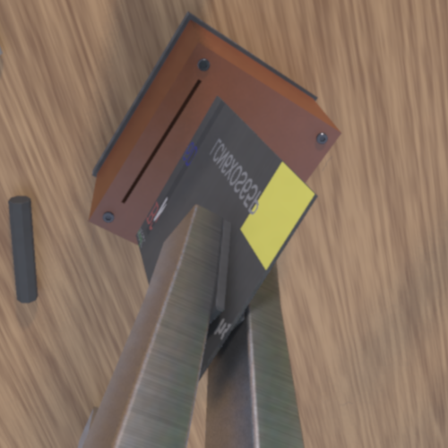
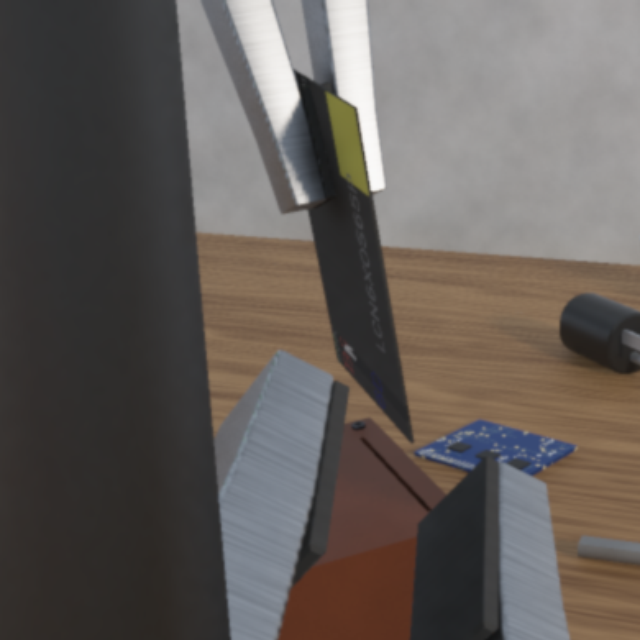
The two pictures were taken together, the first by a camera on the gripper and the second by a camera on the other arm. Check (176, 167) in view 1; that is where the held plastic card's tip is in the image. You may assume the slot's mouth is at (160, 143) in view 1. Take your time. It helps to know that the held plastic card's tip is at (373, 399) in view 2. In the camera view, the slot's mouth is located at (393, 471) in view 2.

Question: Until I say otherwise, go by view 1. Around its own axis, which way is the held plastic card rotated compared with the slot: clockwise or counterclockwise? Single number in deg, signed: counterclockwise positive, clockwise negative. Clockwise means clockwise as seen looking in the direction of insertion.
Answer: 1

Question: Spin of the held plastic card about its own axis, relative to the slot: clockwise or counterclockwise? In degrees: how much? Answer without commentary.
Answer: counterclockwise, 1°

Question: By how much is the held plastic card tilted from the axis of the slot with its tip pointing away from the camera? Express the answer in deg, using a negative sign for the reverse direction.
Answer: 2

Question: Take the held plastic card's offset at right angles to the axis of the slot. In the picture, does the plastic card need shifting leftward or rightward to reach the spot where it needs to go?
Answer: It needs shifting leftward.

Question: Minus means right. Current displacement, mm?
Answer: -4.9 mm

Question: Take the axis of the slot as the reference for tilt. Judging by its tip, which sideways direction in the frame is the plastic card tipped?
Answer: Left
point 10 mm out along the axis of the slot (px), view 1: (160, 153)
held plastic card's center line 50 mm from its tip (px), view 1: (209, 231)
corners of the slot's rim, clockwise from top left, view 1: (197, 80), (200, 83), (125, 202), (122, 200)
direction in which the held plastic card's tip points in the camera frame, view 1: [-0.27, -0.38, 0.88]
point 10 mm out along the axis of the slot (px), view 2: (389, 439)
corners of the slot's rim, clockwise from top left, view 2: (359, 439), (364, 437), (431, 508), (426, 510)
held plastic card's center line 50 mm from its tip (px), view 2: (341, 225)
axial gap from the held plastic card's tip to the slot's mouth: 23.9 mm
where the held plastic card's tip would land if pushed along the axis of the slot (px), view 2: (383, 479)
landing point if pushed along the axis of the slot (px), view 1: (173, 142)

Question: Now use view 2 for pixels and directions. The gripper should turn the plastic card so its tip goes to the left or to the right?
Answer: So the tip goes to the left.
